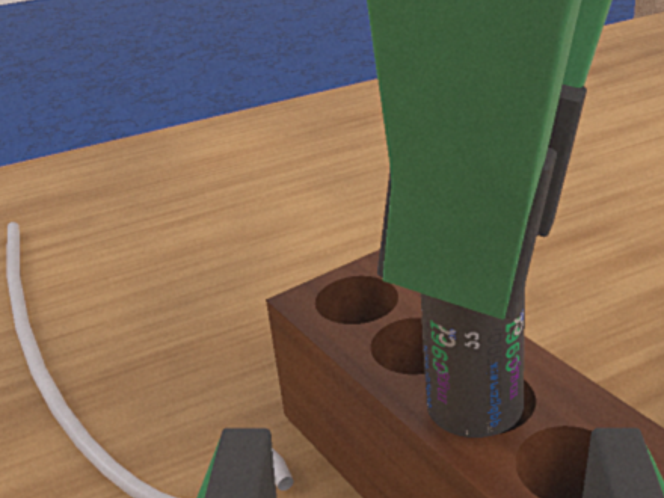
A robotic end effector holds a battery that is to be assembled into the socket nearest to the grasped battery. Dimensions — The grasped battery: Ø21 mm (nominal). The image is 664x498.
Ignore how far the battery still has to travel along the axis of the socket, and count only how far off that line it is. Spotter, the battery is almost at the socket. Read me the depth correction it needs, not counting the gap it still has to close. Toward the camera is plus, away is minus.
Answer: -3.4 mm
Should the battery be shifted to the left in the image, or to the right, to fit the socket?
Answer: It should be shifted to the right.
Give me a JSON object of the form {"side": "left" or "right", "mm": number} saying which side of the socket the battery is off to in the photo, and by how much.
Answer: {"side": "left", "mm": 2.5}
